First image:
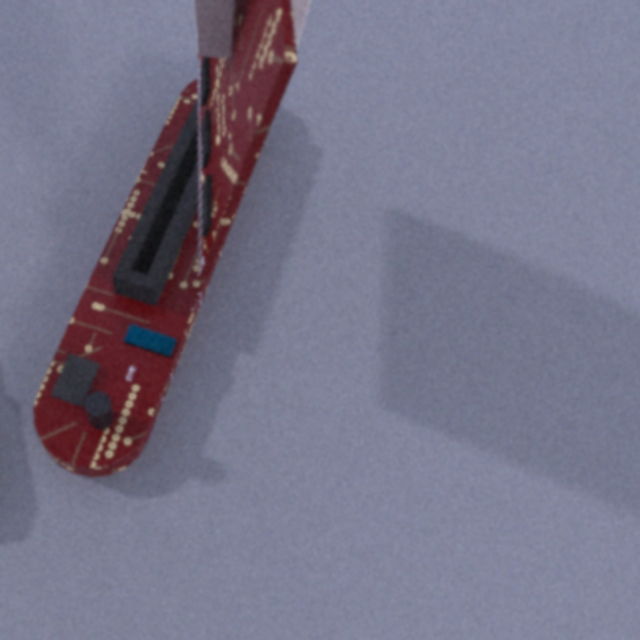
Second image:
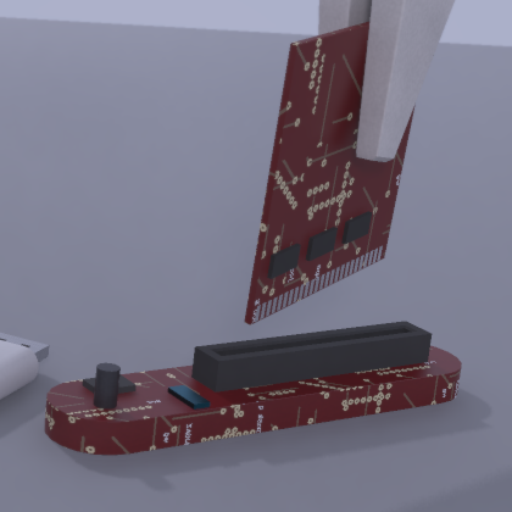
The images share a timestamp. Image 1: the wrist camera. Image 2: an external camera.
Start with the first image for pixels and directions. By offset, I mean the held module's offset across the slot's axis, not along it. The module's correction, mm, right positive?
-3.5 mm
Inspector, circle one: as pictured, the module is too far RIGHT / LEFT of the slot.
Right
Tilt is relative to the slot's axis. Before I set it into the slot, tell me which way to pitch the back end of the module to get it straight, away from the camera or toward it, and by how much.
Away from the camera by 6°
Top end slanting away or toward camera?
toward
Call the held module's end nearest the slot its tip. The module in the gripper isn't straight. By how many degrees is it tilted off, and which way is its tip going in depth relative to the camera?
6°, tip away from the camera
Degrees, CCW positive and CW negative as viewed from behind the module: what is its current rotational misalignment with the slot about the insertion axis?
19°
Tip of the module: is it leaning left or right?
Left.
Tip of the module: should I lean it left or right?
Right.
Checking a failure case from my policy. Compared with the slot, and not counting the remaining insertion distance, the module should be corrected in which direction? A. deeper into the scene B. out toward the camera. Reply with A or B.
A
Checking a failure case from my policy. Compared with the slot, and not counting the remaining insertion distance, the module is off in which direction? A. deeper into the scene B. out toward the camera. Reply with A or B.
B
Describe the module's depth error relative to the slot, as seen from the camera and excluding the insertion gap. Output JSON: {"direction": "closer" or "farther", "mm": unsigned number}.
{"direction": "closer", "mm": 7.8}
